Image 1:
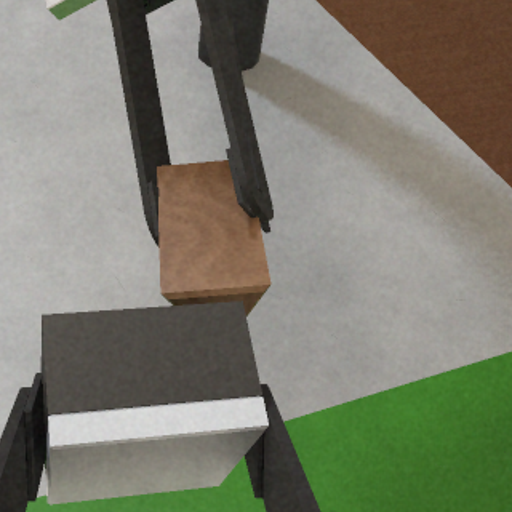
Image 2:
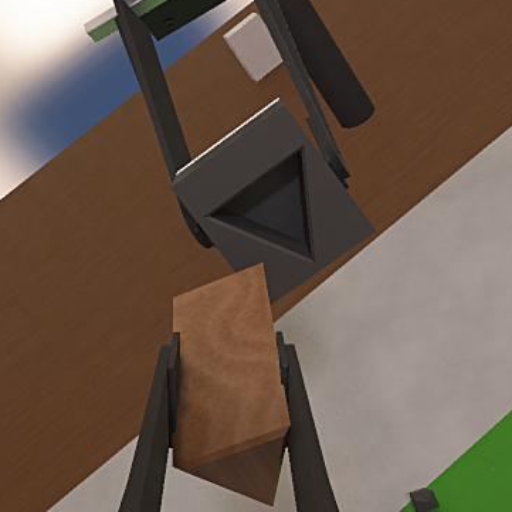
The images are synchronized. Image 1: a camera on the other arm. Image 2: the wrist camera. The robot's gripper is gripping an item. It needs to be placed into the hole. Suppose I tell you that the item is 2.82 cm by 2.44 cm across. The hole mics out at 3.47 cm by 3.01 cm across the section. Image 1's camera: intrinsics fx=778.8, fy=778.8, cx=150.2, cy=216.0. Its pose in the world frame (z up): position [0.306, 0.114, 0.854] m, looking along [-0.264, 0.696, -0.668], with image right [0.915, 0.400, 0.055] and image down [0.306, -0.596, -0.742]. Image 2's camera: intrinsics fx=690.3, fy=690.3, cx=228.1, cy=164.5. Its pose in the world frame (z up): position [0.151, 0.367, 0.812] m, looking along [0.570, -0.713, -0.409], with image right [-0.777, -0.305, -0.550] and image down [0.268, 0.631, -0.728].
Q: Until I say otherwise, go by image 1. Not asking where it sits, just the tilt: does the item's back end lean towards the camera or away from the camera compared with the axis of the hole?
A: away
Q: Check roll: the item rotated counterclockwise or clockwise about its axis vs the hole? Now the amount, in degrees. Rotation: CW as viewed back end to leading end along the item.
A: 12 degrees clockwise
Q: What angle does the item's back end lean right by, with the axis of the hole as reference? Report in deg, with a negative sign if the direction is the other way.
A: 5
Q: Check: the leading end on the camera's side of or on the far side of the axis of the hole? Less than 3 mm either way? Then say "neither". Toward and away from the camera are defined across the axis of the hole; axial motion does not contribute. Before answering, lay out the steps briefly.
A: Image 1: leading end at [217, 314], hole at [132, 352]
Image 2: leading end at [228, 296], hole at [274, 209]
Let g be the gap along the axis, d the offset away from image 1's camera, and s the offset to the right in image 1
s ≈ 22.2 mm
In image 1 it looks 6.6 mm out along the axis: 0.93 g - 0.36 d + 0.02 s = 6.6
In image 2 it looks 21.3 mm out along the axis: 0.24 g + 0.96 d + 0.15 s = 21.3
Solving: g = 12.6 mm, d = 15.6 mm
=> far side
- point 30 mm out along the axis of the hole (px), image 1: [118, 241]
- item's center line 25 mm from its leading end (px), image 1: [210, 250]
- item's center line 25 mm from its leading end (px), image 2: [234, 360]
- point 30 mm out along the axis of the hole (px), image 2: [281, 236]
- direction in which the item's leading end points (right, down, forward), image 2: [-0.06, -0.50, 0.86]
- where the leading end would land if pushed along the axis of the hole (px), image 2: [228, 282]
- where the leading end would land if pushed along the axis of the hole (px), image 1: [226, 360]
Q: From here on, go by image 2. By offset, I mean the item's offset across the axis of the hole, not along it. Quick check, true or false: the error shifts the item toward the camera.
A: False
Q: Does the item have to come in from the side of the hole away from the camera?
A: Yes
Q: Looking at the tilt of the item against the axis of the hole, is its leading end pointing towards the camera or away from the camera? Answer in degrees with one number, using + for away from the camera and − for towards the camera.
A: -21
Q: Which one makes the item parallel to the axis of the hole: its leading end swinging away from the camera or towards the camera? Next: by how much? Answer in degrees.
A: 21 degrees away
